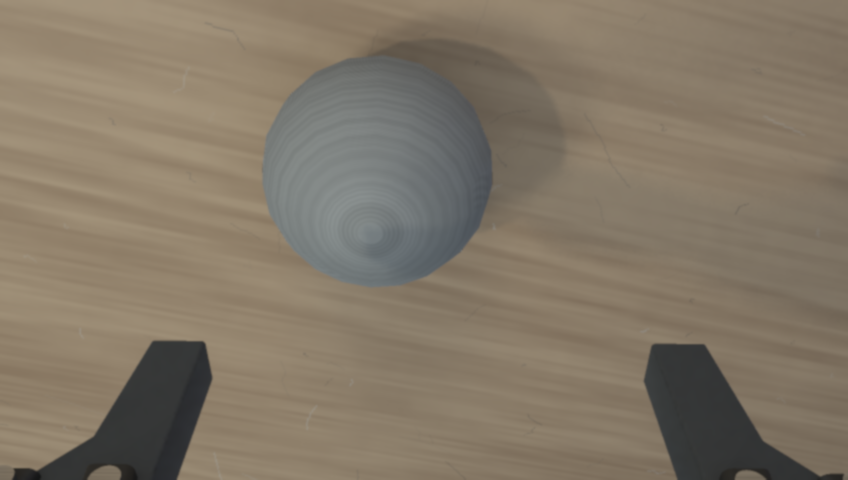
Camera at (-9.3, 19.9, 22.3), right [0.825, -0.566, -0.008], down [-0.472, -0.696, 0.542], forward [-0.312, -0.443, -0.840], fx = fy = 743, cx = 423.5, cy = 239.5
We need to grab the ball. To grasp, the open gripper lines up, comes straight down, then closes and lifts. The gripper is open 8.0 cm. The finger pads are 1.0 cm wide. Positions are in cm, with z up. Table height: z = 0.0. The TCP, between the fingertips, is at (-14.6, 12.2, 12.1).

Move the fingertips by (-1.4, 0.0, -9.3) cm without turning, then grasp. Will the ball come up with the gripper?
Yes
